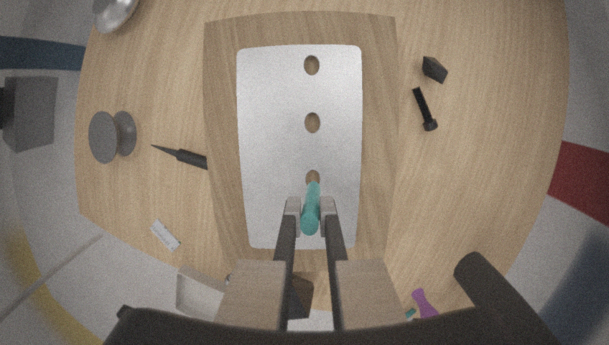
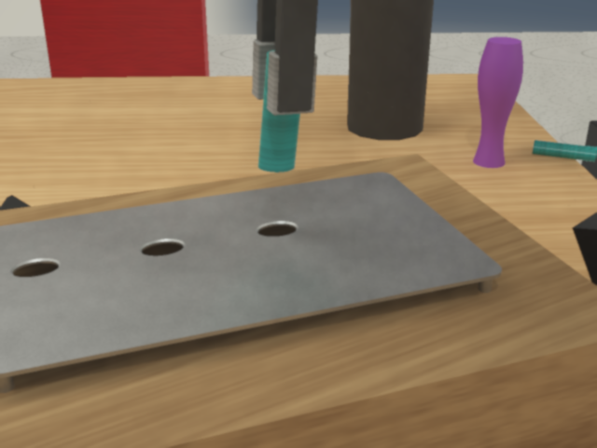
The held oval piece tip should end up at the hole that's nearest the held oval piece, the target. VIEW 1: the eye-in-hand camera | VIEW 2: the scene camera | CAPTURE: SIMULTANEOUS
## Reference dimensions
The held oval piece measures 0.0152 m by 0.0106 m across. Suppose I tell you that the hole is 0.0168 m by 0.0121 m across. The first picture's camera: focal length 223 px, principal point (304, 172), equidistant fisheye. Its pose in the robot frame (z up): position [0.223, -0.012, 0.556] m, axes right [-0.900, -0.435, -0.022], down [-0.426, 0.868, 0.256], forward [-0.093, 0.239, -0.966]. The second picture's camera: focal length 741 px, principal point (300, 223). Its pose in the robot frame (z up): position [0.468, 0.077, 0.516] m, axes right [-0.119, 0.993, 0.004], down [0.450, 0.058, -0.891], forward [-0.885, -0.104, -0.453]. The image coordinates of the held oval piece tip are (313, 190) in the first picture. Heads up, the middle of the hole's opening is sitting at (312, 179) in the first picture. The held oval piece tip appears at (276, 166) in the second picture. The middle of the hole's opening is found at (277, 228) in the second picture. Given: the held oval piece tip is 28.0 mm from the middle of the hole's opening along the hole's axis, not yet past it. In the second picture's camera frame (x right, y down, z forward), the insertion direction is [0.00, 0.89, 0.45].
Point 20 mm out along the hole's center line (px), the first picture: (313, 187)
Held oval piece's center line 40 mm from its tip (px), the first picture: (309, 219)
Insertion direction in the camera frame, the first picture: [0.02, -0.26, 0.97]
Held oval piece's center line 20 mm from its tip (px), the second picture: (280, 119)
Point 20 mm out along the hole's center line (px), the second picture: (276, 185)
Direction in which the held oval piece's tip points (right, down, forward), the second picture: [-0.10, 0.87, 0.49]
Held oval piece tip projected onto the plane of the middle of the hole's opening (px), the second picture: (277, 228)
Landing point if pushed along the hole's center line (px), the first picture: (313, 179)
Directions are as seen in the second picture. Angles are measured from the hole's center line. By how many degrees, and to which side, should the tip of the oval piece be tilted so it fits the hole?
5° to the right
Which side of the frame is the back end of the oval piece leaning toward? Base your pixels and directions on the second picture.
Right
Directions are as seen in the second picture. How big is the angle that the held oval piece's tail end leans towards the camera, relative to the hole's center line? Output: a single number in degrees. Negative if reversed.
3
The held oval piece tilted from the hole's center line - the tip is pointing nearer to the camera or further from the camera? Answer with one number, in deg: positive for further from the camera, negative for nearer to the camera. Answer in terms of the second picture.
3
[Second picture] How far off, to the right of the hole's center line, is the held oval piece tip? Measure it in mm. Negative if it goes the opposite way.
-0.1
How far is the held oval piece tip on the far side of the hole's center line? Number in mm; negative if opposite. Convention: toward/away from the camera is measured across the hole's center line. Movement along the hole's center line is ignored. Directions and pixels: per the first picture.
0.0
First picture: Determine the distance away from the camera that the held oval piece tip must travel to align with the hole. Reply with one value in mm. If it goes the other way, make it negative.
0.0
